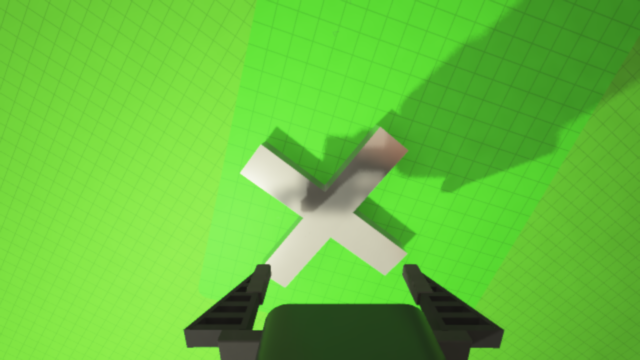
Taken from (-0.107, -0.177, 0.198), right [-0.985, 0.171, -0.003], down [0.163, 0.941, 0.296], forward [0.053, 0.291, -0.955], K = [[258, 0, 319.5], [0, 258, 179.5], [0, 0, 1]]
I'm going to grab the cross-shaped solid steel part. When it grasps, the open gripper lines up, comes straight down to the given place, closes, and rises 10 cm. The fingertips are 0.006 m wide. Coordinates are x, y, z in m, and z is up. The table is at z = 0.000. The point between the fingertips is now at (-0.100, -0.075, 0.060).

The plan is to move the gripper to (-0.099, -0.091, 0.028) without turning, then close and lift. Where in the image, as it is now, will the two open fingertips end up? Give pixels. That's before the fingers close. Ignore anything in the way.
(273, 223) and (386, 223)

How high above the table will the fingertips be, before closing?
0.028 m

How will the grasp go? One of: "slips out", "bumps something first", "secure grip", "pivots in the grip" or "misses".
misses

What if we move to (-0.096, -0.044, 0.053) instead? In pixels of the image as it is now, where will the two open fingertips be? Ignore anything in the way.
(277, 302) and (396, 302)

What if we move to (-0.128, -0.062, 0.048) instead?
(319, 269) and (440, 269)

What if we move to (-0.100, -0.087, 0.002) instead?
(281, 214) and (379, 214)

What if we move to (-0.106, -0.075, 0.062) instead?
(279, 270) and (412, 270)

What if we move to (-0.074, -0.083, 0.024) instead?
(244, 236) and (352, 236)

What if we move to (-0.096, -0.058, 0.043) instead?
(275, 276) and (390, 276)

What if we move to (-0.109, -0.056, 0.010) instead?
(297, 250) and (396, 250)
